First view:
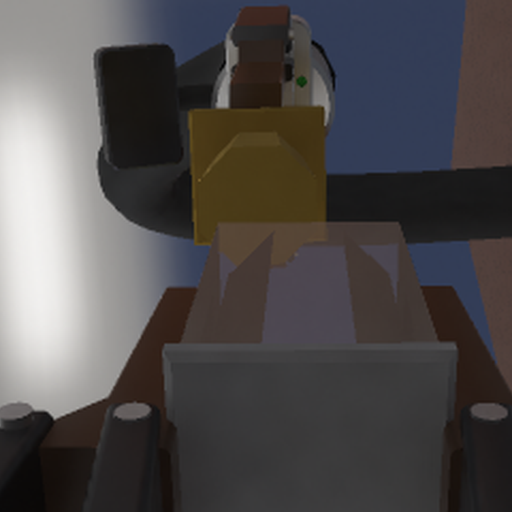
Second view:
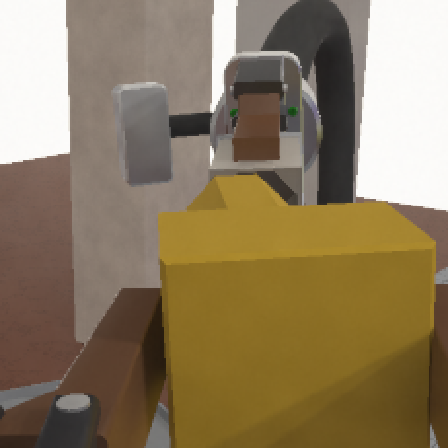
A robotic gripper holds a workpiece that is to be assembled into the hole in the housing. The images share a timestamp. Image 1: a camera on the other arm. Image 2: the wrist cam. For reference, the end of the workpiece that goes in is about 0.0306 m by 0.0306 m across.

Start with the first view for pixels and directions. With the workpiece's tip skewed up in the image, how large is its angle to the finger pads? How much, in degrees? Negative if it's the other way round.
8.3
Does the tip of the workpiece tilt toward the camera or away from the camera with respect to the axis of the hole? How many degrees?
toward, 8.6°
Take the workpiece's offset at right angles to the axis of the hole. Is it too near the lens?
Yes
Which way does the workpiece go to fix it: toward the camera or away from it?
Away from the camera, 2 mm.
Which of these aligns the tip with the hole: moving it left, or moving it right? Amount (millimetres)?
right, 13 mm
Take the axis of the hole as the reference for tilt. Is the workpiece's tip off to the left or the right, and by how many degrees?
The right, 1.9°
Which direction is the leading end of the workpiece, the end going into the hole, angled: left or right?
right
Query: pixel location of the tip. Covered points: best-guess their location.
[257, 206]
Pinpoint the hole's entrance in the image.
[308, 305]
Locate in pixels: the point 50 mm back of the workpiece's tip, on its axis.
[258, 186]
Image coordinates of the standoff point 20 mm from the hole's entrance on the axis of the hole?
[308, 272]
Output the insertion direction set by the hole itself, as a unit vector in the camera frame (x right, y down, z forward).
[-0.04, 0.34, -0.94]
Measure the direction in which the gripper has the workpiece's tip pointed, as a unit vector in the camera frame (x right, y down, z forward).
[0.00, 0.19, -0.98]
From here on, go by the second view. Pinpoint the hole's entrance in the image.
[256, 212]
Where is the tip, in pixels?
[237, 225]
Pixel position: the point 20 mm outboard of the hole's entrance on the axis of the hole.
[255, 227]
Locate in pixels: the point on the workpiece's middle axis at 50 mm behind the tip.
[256, 270]
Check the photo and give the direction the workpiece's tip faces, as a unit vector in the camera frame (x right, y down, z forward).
[-0.10, -0.28, 0.96]
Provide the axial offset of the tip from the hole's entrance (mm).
62 mm
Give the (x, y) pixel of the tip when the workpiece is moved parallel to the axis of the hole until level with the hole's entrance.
[246, 179]
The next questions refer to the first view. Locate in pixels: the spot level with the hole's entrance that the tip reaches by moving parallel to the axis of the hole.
[242, 289]
